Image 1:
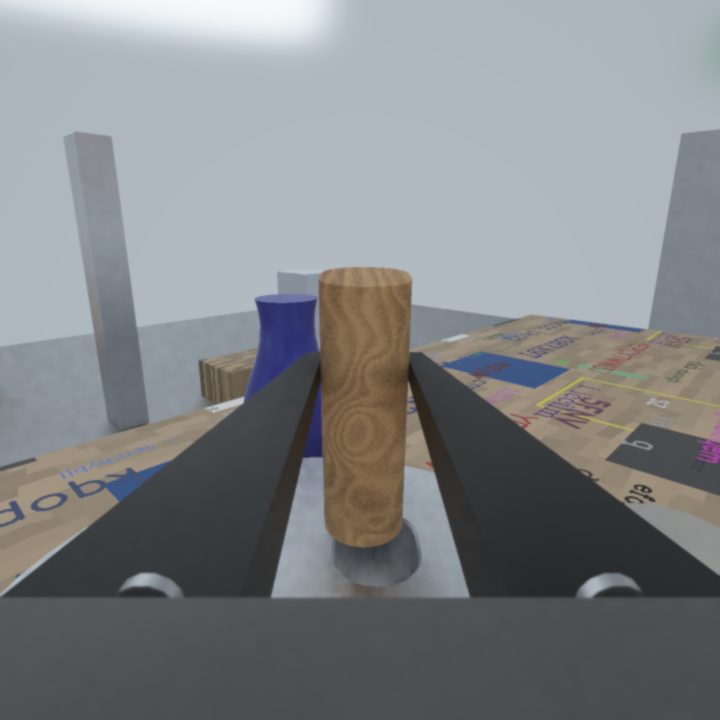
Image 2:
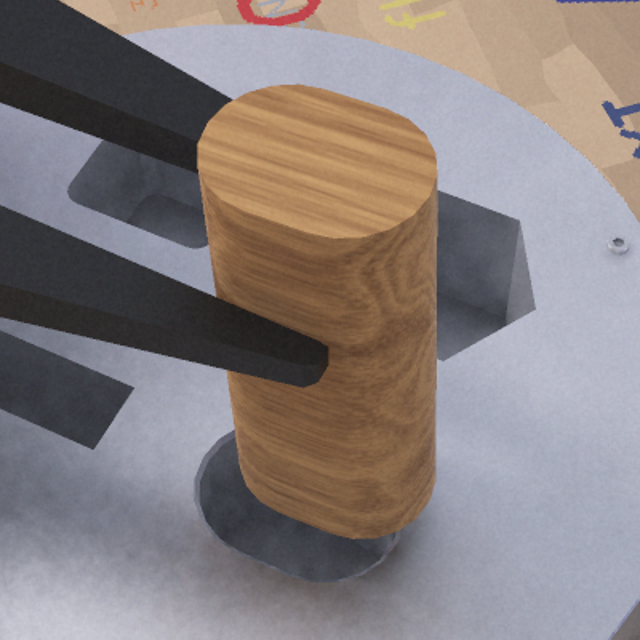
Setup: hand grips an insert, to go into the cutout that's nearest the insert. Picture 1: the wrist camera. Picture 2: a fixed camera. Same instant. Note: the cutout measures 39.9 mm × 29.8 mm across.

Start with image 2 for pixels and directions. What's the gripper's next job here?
Swing the insert's upper end 3° right, pivoting on its bottom. Shift the insert 7 mm left and 2 mm towards the camera. Then guide it straight in.
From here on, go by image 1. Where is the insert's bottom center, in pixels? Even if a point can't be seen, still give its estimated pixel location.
(363, 510)
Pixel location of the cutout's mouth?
(375, 544)
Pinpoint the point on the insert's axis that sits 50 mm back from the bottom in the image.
(364, 385)
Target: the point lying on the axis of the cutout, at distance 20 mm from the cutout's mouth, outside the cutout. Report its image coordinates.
(376, 495)
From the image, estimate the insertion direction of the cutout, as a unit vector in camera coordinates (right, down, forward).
[0.00, 0.96, 0.27]
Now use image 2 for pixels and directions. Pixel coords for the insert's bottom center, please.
(337, 465)
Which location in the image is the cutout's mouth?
(299, 498)
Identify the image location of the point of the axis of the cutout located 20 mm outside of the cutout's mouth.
(299, 442)
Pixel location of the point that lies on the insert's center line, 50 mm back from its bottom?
(326, 303)
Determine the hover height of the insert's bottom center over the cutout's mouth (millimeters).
10 mm
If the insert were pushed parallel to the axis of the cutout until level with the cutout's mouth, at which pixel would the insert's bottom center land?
(336, 492)
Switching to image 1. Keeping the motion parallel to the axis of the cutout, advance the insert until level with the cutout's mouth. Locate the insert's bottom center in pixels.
(363, 534)
